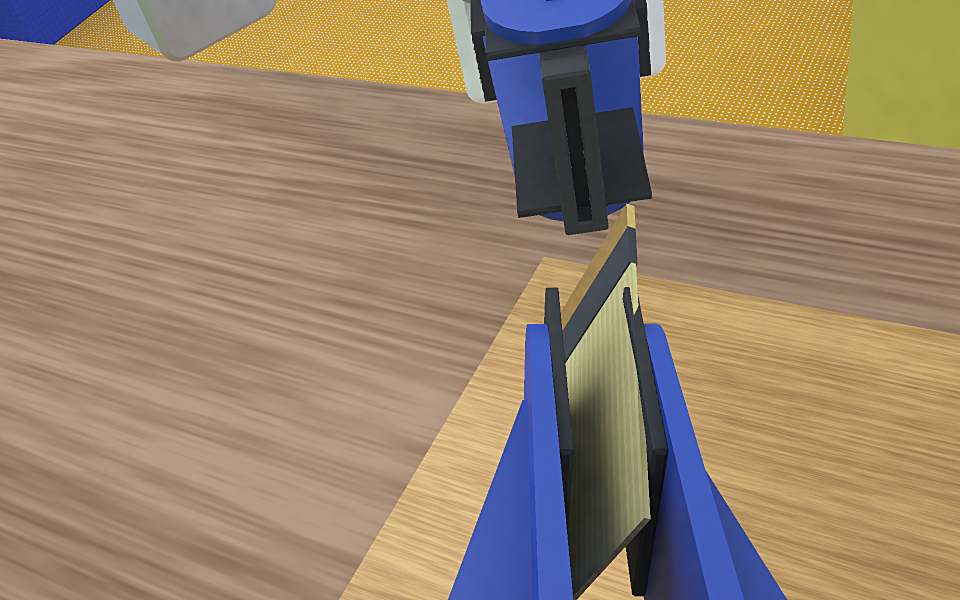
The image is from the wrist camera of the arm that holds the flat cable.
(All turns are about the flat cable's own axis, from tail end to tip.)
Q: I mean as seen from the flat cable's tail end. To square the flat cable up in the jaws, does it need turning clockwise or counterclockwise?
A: Counterclockwise
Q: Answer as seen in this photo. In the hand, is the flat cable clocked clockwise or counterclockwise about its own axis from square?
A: Clockwise
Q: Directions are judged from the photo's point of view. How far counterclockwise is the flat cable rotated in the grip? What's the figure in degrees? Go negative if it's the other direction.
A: -20
